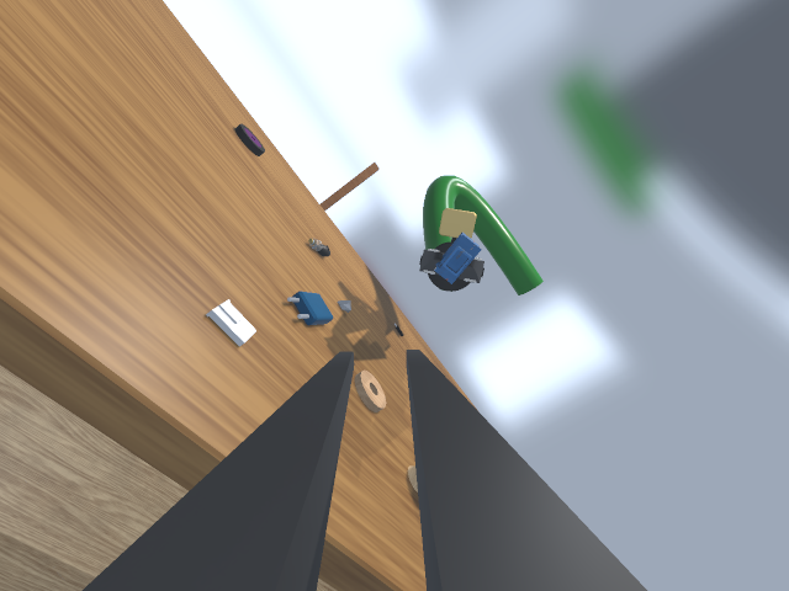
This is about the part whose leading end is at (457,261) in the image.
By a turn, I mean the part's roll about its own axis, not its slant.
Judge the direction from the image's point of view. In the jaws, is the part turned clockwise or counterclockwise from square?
Clockwise
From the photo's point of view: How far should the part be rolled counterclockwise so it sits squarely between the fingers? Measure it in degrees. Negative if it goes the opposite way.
+27.2
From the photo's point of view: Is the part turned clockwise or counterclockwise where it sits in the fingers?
Clockwise
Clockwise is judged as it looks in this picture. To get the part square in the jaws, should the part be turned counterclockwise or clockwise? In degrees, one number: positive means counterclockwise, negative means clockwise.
+27.2
